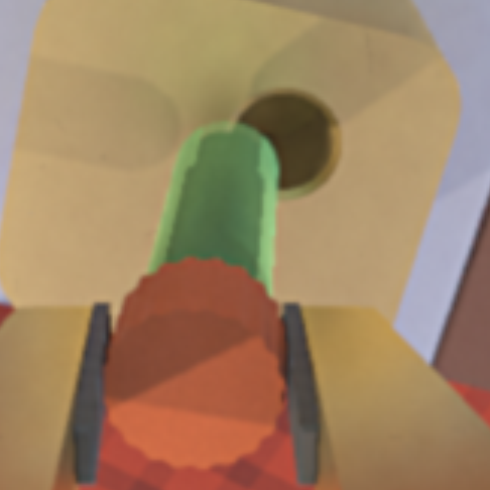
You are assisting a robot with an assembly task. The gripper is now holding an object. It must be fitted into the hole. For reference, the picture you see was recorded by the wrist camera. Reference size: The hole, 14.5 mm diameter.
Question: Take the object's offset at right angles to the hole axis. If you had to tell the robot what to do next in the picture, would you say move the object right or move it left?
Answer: I'd say move it right.

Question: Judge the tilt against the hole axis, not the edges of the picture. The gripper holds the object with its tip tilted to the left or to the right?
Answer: The tip is tilted to the right.
